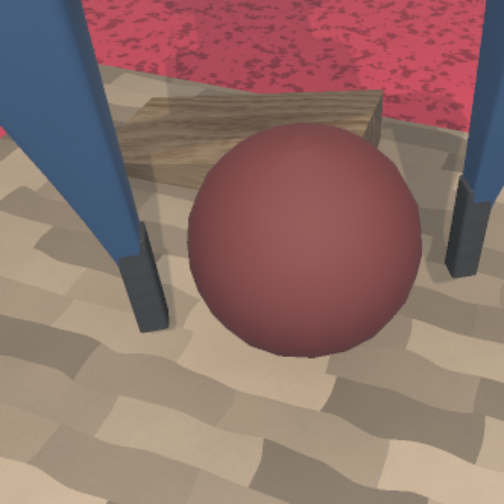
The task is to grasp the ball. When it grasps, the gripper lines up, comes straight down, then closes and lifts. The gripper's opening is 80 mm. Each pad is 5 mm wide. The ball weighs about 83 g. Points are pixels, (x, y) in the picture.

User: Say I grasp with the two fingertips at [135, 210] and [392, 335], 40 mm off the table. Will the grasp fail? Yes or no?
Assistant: Yes
